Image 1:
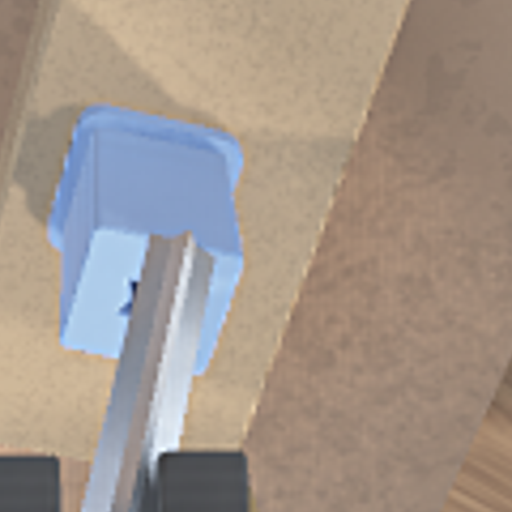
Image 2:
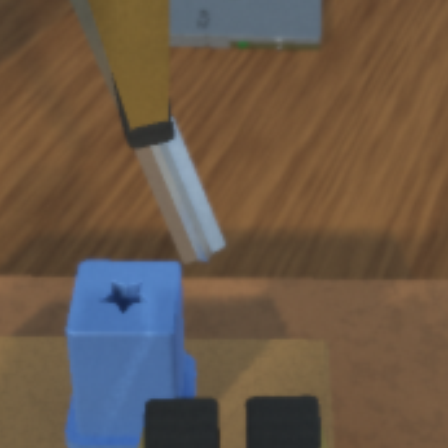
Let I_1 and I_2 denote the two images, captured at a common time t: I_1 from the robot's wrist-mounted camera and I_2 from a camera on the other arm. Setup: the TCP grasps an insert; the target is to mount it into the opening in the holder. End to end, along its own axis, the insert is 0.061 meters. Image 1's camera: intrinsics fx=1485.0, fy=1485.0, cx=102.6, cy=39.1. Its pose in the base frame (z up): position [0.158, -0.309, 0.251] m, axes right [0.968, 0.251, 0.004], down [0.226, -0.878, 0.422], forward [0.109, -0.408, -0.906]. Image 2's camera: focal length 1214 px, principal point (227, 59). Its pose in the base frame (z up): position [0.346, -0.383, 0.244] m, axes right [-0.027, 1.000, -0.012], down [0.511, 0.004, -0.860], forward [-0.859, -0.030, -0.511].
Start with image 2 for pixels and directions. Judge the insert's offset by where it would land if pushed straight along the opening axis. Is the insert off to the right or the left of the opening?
It's off to the right.
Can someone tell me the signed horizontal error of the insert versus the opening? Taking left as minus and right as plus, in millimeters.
+14 mm
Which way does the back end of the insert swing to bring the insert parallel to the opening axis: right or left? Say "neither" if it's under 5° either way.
right
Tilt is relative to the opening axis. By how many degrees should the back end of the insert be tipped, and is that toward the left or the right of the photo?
18°, toward the right.
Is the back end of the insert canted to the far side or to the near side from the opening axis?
far side
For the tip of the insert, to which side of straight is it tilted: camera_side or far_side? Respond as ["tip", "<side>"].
["tip", "camera_side"]
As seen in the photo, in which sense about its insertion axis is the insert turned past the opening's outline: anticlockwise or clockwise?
anticlockwise
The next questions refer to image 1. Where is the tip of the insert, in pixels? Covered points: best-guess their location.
(180, 249)
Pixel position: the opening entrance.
(150, 303)
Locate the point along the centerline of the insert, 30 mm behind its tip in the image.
(126, 488)
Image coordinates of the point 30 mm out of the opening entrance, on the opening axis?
(160, 477)
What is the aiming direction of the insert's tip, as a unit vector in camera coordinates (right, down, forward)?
[0.21, -0.65, 0.73]
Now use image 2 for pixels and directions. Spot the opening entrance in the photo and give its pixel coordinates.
(125, 295)
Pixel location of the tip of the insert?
(204, 253)
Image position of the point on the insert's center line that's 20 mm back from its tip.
(161, 151)
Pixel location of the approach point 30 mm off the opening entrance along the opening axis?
(114, 150)
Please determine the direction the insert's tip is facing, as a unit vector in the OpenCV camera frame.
[0.34, 0.87, 0.35]
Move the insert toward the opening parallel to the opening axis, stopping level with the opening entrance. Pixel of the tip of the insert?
(205, 293)
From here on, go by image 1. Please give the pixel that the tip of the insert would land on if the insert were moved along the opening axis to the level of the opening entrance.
(176, 206)
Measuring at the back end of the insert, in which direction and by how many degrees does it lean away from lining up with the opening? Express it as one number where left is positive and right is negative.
+13°
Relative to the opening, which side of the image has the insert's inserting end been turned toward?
Right
